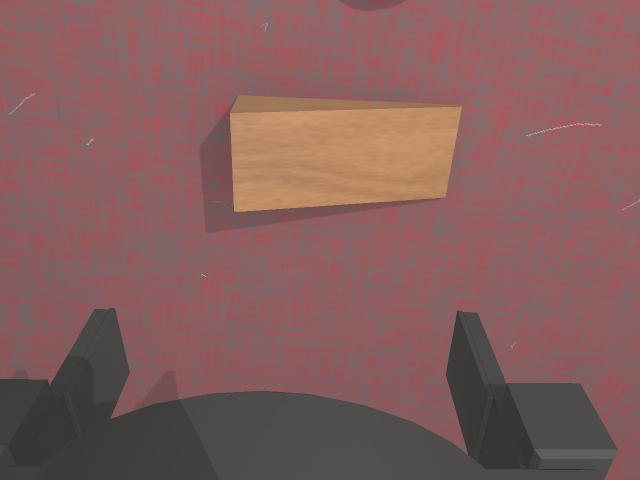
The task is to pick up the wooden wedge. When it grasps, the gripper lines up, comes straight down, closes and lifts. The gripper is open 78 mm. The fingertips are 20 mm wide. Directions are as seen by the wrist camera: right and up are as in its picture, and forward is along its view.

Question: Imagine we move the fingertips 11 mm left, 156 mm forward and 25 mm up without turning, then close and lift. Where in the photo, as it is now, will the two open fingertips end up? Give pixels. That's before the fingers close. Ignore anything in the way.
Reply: [210, 237] and [358, 239]

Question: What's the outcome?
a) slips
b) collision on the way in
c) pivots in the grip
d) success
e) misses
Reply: e
